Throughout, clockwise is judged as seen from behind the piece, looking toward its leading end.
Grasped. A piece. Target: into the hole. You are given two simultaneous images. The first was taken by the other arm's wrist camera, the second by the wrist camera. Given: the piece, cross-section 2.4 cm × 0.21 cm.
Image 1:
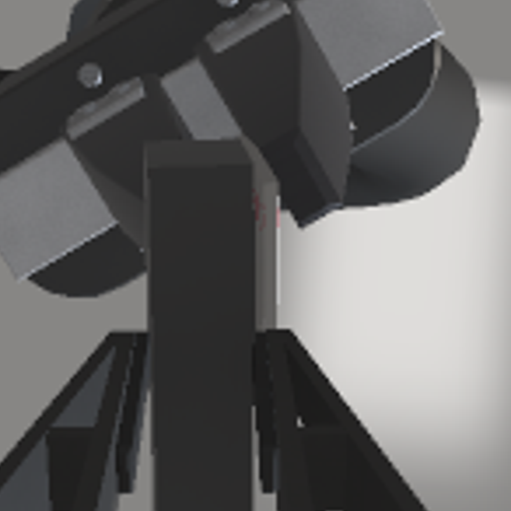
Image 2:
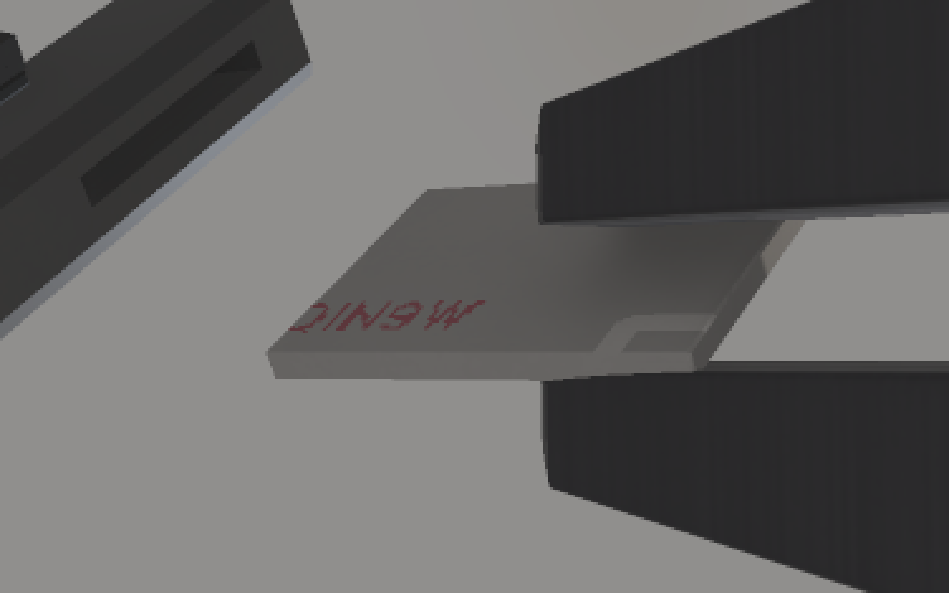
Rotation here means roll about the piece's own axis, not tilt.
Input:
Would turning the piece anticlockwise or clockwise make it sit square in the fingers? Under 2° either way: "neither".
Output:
Clockwise

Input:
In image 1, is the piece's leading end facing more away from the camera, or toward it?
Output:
Toward
